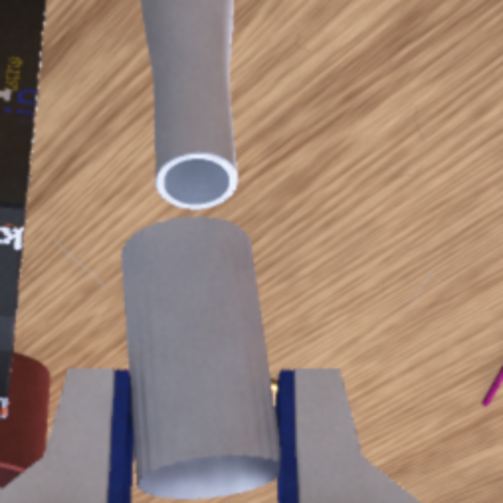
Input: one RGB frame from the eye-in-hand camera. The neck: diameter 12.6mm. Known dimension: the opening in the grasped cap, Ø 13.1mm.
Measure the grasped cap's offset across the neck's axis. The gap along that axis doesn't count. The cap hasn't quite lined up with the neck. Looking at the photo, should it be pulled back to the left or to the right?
It should be pulled back to the right.
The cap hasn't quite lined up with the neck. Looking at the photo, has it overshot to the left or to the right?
It has overshot to the left.
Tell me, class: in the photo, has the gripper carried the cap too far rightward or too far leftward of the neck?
It has carried it too far leftward.
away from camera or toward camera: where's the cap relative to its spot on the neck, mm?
toward camera, 11.0 mm
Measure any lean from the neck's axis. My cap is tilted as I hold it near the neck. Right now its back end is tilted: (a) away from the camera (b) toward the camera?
a
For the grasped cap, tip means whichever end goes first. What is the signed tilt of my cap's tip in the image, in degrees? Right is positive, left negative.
-3°
